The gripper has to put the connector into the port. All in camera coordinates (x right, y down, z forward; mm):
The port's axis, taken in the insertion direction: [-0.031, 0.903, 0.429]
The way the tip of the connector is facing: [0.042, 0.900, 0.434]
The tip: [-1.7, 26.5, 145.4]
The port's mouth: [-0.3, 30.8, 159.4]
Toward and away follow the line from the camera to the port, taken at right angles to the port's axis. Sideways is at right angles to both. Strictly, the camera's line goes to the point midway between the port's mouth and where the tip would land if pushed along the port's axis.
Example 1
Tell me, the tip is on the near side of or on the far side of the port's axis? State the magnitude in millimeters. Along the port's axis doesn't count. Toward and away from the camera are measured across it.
near side, 10.8 mm
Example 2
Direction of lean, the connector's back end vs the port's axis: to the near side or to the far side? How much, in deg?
0 deg
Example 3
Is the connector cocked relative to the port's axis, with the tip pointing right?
yes
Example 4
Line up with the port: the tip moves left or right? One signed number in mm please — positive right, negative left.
1.6
